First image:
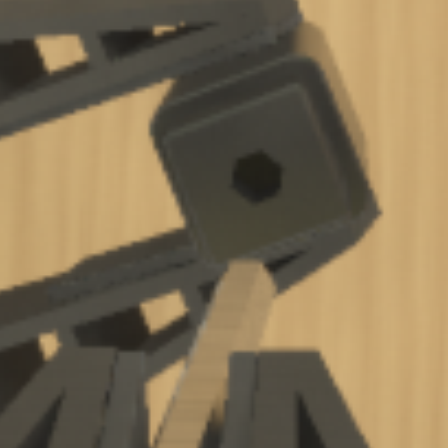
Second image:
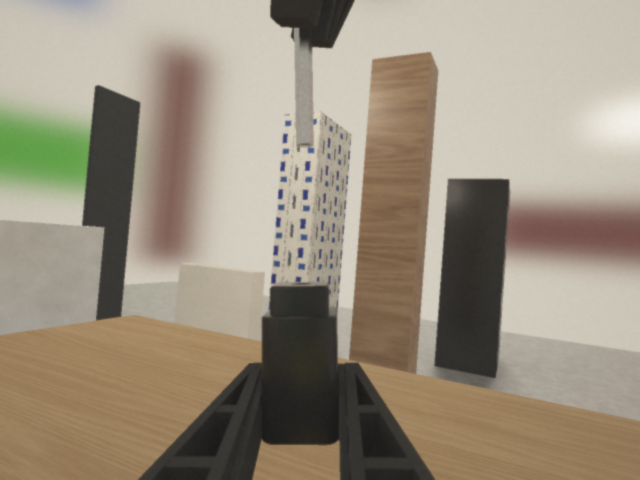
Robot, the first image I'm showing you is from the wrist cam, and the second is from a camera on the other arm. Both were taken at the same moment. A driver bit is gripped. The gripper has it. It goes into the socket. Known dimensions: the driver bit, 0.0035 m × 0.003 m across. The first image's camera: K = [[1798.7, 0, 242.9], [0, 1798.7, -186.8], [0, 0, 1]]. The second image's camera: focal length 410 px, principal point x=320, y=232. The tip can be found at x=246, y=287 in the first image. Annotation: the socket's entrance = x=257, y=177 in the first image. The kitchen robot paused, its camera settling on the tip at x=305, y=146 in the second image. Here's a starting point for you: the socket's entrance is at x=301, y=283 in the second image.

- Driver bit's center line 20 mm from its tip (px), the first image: x=204, y=408
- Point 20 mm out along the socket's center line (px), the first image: x=243, y=244
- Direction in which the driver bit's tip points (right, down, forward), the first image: [0.10, -0.02, 0.99]
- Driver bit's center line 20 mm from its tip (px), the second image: x=303, y=43
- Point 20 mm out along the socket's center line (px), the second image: x=300, y=180
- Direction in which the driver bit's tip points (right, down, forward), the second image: [0.02, 1.00, 0.01]
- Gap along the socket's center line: 26.7 mm
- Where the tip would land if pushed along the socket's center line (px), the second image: x=306, y=283
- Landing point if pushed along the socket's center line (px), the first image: x=264, y=188

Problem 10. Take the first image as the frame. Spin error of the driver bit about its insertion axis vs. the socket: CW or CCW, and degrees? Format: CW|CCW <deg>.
CW 21

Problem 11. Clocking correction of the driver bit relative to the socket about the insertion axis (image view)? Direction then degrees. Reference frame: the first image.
CCW 21 deg

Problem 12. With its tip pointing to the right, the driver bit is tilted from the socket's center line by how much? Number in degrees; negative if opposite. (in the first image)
3

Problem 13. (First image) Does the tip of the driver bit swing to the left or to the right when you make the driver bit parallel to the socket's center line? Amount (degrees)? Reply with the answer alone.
Left, 3°

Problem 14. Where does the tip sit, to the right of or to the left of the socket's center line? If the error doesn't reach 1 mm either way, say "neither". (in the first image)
neither

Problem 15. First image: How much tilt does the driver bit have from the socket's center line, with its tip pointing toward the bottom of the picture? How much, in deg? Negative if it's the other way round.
-1

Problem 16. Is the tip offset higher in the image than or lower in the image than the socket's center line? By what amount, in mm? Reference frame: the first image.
Lower, 0.8 mm

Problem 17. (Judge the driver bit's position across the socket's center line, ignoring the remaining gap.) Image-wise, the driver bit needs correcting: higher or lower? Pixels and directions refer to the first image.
Higher
